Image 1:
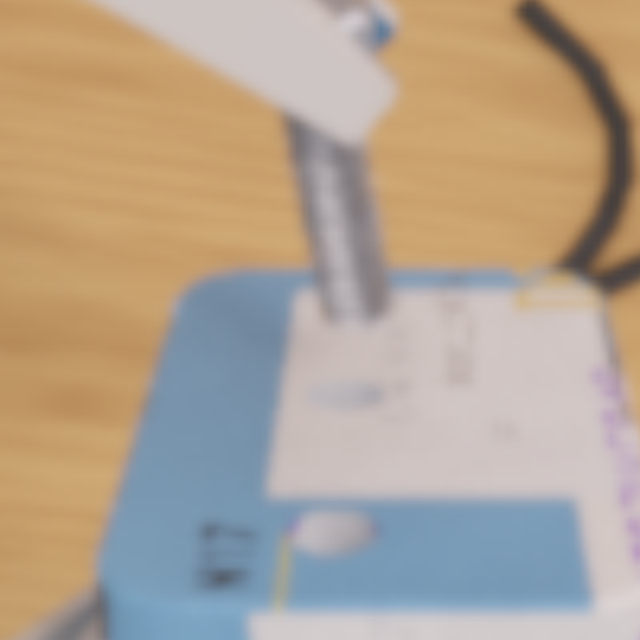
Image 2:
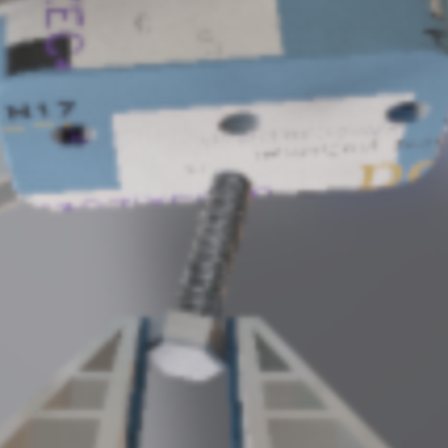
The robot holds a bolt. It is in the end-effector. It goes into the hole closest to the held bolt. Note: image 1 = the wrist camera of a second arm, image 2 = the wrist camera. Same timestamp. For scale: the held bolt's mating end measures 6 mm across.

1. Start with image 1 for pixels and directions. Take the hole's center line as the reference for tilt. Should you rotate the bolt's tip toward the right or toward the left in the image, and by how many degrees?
Toward the left, 8.0°

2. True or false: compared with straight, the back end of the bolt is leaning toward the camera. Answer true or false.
true

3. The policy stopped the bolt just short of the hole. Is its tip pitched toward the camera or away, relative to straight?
Its tip is pitched away from the camera.

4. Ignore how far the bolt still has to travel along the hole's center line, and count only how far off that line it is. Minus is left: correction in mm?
-1 mm

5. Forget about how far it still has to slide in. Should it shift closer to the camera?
No

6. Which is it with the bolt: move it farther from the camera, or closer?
Move it farther from the camera, 2 mm.

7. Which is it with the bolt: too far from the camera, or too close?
Too close to the camera, 2 mm.
